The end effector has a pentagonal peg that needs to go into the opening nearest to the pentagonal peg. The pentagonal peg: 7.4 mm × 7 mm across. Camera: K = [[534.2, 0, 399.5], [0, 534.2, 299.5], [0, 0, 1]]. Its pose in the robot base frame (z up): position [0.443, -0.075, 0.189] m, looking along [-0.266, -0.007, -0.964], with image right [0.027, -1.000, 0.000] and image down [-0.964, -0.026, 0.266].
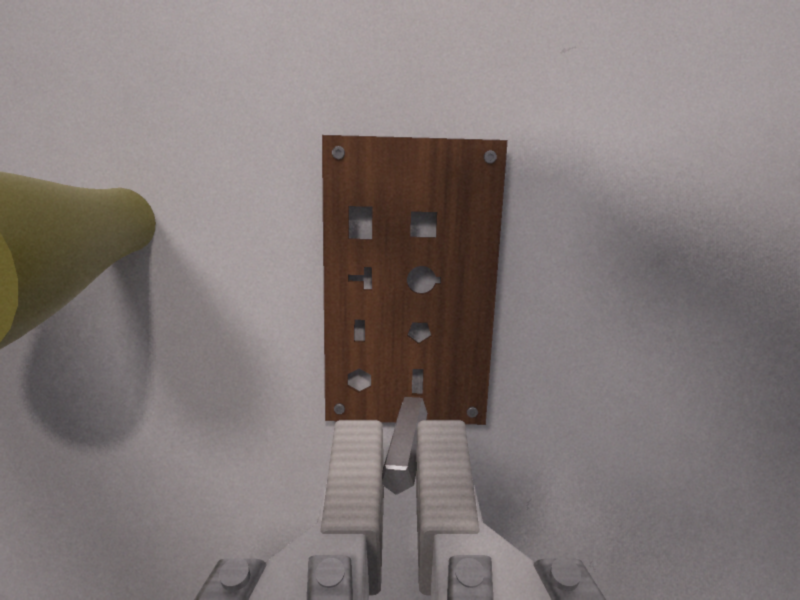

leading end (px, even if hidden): (413, 407)
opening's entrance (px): (419, 332)
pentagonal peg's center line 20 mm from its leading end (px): (403, 448)
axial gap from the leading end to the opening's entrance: 53.2 mm
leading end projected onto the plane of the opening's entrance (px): (409, 339)
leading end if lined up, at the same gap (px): (426, 398)
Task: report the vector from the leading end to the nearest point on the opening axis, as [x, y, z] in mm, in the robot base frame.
[2.5, -3.4, 0.0]
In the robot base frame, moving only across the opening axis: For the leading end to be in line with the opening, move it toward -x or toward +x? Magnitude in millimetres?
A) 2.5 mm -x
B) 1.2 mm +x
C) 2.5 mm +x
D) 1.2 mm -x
C
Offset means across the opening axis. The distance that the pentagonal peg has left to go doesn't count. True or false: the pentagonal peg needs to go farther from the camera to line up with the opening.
False
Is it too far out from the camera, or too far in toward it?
Too far out from the camera, 2.2 mm.
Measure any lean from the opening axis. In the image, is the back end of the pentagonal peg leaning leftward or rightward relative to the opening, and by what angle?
Leftward, 8°
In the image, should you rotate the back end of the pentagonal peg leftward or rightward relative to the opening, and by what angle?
Rightward, 8°
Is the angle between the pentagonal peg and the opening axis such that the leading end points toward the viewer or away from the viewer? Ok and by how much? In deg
0°
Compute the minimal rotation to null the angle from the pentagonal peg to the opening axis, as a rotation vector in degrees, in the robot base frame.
[8, 1, 0]
